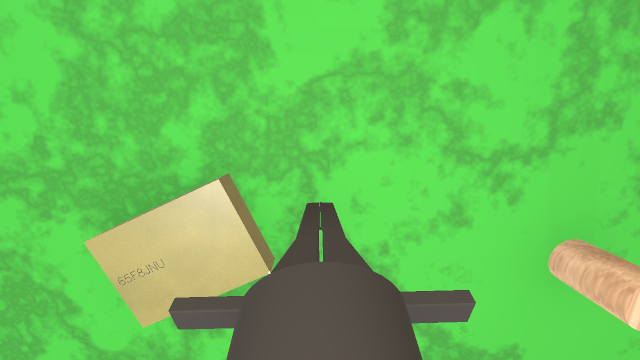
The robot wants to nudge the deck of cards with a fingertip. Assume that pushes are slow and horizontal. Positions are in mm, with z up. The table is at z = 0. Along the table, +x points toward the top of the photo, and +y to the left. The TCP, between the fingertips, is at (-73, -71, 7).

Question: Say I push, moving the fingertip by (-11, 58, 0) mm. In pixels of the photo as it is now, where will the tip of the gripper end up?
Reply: (217, 224)

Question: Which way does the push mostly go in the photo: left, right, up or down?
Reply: left

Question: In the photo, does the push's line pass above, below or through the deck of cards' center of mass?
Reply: Above it

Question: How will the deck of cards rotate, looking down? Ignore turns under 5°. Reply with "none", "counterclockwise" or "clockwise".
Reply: counterclockwise

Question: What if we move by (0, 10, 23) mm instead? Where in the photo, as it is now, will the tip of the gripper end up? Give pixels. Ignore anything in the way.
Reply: (298, 220)
